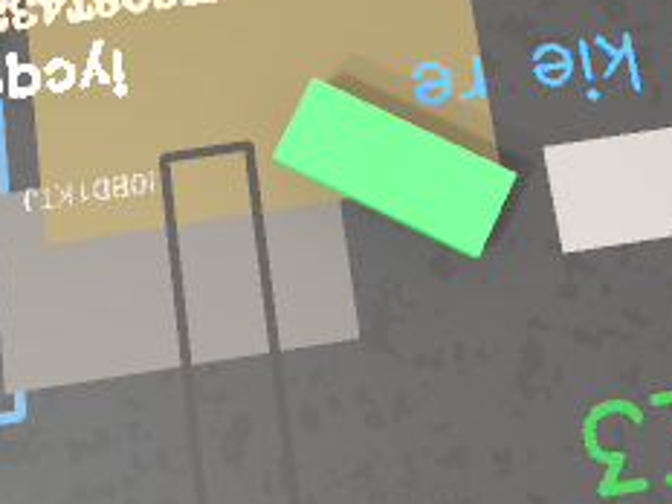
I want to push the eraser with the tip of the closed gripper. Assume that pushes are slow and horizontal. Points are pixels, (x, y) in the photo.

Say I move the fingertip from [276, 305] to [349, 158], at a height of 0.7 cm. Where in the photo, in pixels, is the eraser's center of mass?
[394, 168]

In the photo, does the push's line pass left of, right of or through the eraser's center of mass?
Left of it

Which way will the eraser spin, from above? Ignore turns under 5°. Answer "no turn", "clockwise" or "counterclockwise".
clockwise
